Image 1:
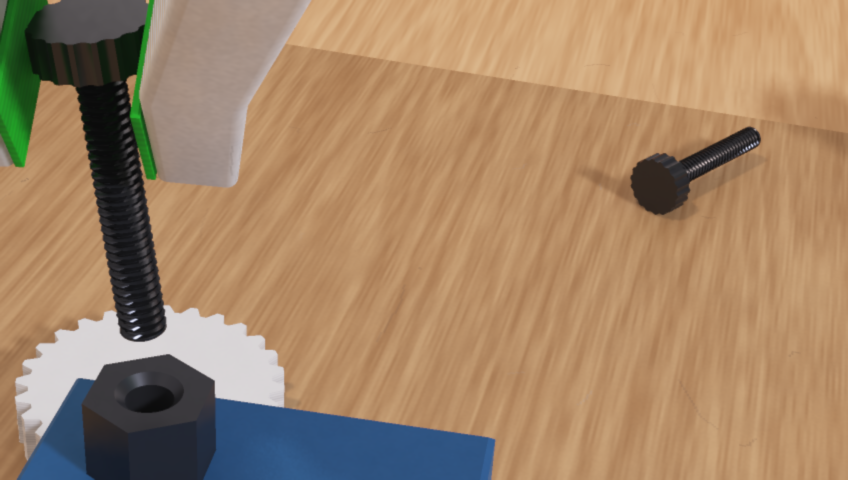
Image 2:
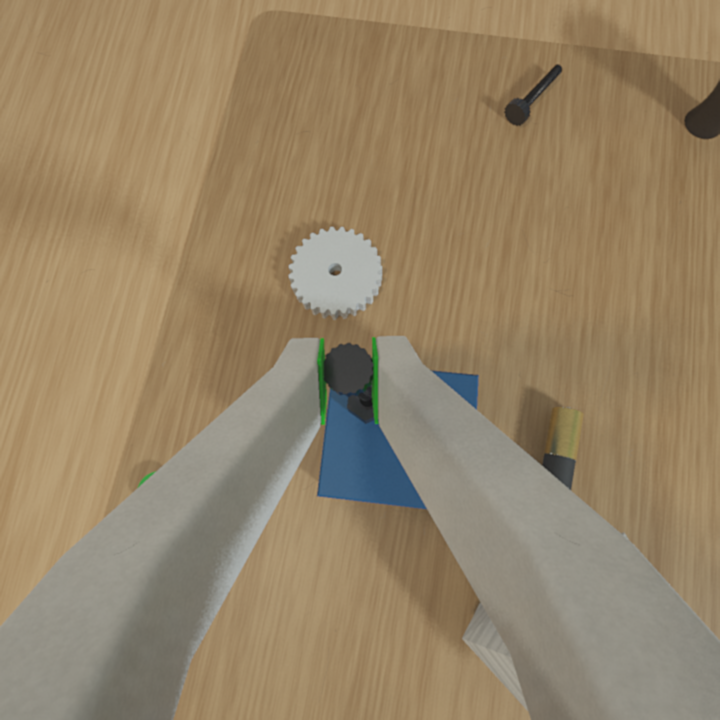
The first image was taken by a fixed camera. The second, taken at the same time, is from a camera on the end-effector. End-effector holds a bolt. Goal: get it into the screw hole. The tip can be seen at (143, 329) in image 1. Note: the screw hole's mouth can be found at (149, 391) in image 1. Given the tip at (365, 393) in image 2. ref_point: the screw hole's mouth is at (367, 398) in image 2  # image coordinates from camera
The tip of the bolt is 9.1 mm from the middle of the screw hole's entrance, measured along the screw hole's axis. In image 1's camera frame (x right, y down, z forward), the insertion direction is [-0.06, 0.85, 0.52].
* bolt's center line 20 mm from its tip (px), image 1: (119, 188)
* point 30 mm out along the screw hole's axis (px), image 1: (140, 185)
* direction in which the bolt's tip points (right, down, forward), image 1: [0.05, 0.86, 0.51]
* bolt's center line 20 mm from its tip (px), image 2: (358, 382)
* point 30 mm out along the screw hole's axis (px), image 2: (366, 383)
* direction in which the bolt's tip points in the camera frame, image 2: [0.15, 0.22, 0.96]
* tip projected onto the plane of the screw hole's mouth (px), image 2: (366, 397)
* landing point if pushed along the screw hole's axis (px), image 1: (146, 389)

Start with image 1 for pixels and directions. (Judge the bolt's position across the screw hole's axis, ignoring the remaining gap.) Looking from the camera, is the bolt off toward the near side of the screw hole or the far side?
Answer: Far side

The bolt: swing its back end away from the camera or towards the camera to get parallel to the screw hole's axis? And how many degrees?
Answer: towards, 1°

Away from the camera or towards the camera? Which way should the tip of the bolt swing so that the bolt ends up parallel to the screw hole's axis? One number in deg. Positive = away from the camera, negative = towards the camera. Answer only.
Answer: 1

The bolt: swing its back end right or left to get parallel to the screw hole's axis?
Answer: right

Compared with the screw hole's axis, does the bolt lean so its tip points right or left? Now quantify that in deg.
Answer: right, 6°
